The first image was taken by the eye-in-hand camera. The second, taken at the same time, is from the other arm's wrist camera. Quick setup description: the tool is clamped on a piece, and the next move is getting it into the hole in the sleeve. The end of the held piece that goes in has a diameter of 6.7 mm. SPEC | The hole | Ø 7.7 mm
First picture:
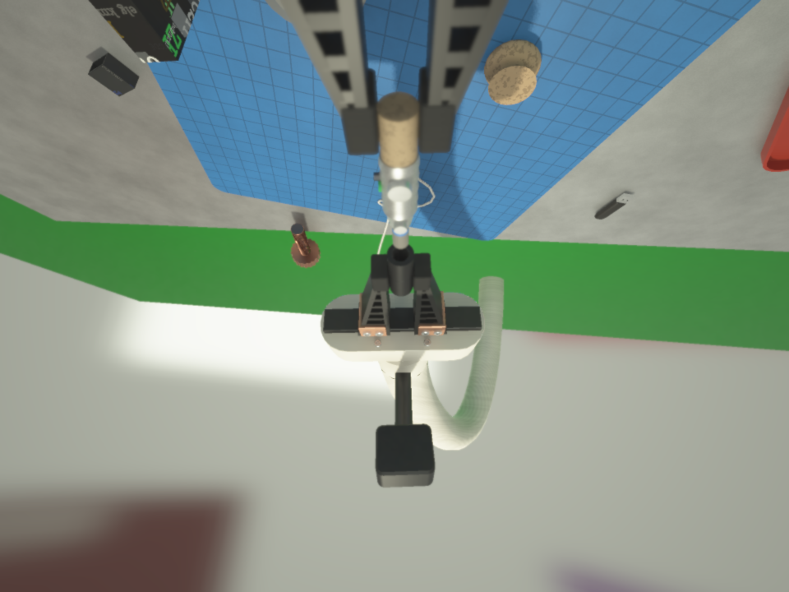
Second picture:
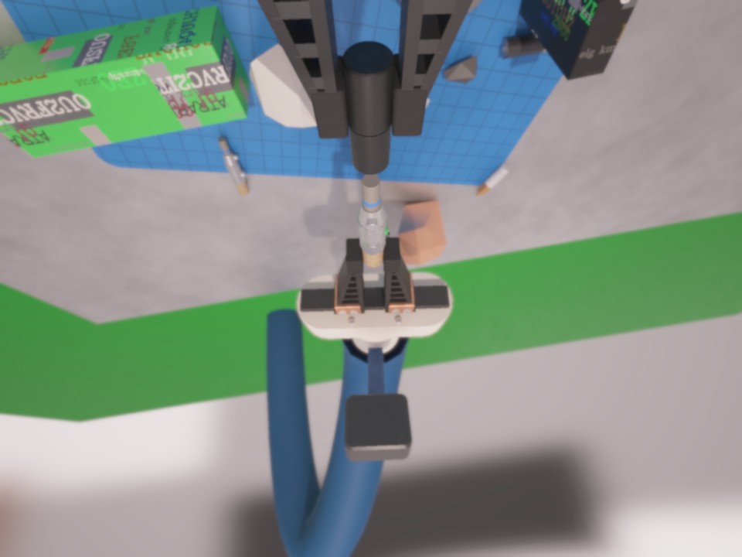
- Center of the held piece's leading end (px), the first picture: (400, 242)
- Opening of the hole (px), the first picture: (400, 253)
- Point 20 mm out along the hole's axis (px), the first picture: (399, 228)
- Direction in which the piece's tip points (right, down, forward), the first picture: [0.03, 0.40, 0.92]
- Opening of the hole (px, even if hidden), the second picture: (370, 159)
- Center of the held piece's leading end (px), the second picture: (370, 180)
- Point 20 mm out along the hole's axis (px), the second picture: (371, 195)
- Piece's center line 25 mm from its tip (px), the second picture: (372, 217)
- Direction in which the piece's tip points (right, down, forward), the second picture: [-0.02, -0.38, -0.93]
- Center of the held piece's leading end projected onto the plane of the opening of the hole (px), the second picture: (370, 160)
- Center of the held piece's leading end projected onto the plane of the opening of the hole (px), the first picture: (401, 254)

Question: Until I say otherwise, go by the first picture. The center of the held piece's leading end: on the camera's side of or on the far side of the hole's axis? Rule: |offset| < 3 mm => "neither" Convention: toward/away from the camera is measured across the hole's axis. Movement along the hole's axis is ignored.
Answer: neither

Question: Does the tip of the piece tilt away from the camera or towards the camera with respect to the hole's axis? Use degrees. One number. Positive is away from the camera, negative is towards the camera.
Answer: 0
